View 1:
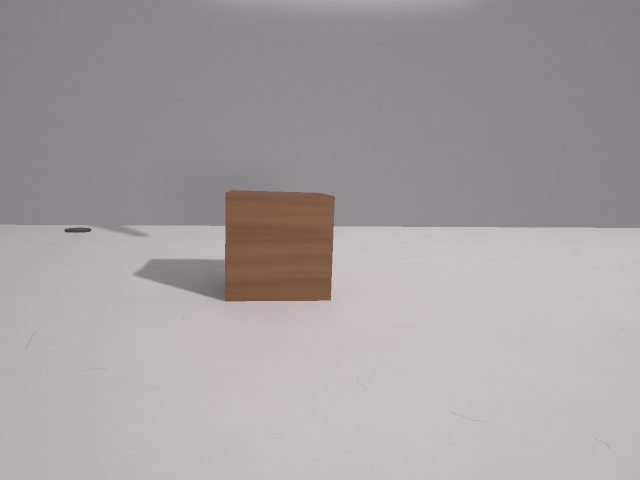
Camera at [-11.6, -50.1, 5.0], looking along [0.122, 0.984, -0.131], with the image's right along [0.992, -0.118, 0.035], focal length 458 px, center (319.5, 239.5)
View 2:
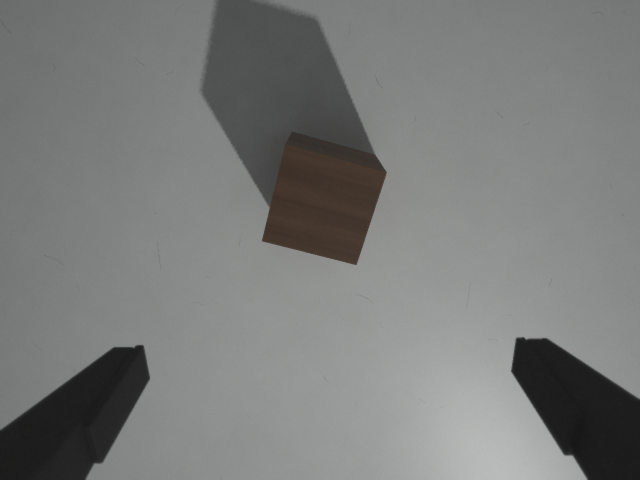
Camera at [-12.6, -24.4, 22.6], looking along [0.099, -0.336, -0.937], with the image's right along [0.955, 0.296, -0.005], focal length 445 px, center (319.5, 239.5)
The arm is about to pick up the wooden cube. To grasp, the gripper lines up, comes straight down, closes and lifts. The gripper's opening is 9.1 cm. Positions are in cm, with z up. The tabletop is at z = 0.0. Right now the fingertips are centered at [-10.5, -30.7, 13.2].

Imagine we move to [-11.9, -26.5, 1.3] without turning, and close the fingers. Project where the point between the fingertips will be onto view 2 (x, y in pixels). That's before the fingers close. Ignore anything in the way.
[322, 124]

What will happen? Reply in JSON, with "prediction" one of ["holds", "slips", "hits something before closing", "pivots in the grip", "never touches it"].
{"prediction": "slips"}

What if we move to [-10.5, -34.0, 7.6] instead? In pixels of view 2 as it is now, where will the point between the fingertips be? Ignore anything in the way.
[301, 338]

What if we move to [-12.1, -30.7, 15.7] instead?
[251, 413]

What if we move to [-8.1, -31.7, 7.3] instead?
[376, 302]

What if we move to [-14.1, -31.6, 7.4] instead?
[226, 258]
